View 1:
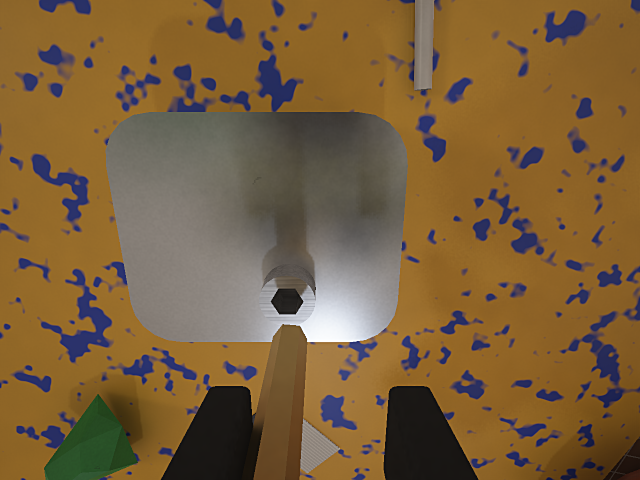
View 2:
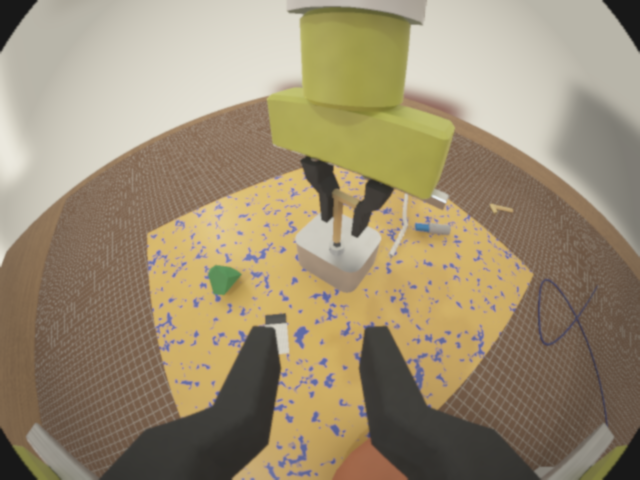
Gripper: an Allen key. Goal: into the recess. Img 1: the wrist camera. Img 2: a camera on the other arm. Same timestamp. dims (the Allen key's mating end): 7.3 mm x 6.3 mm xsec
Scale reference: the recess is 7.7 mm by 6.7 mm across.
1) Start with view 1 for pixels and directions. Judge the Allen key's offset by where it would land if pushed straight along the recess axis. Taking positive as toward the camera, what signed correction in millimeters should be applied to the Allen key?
+3.1 mm
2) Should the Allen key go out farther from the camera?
No
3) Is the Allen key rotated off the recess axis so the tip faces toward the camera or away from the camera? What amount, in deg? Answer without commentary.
0°
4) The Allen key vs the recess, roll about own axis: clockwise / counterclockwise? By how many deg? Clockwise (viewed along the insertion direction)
clockwise, 5°
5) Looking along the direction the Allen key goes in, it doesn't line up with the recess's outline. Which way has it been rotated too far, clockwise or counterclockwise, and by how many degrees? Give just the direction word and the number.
clockwise 5
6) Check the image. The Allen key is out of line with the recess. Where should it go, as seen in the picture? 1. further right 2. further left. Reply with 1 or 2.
2
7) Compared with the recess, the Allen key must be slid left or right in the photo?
Left
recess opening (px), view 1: (287, 301)
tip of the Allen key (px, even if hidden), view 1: (290, 336)
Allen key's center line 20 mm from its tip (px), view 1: (280, 407)
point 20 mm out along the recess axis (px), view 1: (277, 353)
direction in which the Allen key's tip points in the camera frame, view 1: [0.00, -0.31, 0.95]
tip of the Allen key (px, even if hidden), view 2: (336, 240)
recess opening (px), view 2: (337, 244)
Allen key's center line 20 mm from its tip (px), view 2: (337, 222)
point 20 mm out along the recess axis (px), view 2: (338, 227)
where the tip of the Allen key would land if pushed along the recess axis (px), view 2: (336, 247)
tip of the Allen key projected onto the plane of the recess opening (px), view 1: (293, 314)
